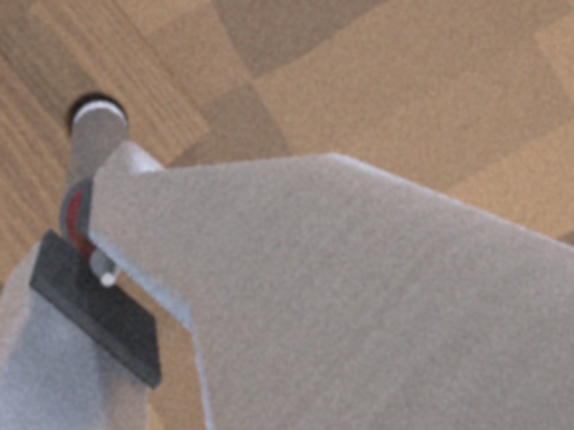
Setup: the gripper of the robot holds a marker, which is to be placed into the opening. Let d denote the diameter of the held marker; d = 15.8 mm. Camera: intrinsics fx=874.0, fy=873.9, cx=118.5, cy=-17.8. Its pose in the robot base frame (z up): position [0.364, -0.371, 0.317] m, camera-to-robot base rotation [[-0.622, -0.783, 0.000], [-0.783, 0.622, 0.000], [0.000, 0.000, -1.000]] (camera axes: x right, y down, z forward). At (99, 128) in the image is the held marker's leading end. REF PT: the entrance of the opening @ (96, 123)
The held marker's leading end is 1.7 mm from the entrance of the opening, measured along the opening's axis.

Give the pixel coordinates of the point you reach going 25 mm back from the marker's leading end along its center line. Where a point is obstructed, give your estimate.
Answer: (100, 141)
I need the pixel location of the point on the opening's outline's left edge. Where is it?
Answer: (66, 123)
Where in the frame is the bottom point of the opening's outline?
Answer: (96, 153)
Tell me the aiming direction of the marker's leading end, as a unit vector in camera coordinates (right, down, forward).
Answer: [-0.03, 0.03, 1.00]
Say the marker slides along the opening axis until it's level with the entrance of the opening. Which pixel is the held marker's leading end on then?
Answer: (99, 127)
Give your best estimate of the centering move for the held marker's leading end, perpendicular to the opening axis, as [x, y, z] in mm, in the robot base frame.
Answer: [1.5, 0.2, 0.0]
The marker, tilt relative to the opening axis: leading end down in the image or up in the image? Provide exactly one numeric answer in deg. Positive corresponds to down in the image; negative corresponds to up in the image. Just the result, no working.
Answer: 1
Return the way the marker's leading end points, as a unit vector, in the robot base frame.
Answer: [0.00, 0.04, -1.00]
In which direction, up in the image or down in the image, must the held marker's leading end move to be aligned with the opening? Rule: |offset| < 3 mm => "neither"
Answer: neither
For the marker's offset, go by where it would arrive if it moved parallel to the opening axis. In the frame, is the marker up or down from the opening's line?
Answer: It's down from the line in the frame.
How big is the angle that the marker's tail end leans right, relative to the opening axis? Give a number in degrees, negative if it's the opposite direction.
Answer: 2
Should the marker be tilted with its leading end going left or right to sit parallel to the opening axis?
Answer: Right
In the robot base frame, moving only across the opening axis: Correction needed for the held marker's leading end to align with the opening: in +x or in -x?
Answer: +x
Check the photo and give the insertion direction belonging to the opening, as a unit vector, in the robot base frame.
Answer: [0.00, 0.00, -1.00]
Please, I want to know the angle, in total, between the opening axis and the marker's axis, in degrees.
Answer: 2
